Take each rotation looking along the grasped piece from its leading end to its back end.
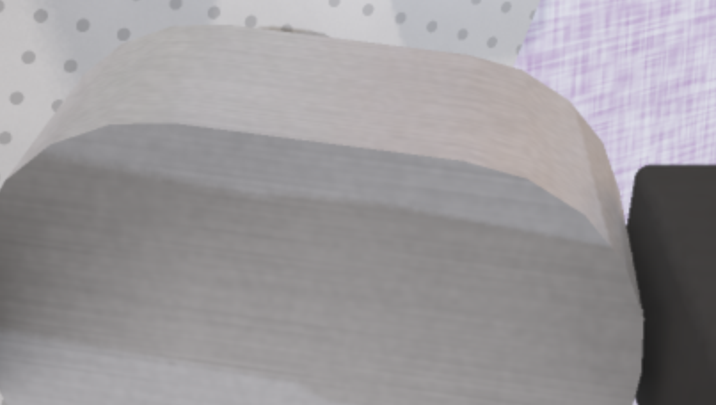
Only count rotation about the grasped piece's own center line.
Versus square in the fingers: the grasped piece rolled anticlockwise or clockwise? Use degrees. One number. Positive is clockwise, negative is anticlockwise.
-5

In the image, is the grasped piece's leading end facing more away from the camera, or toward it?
away
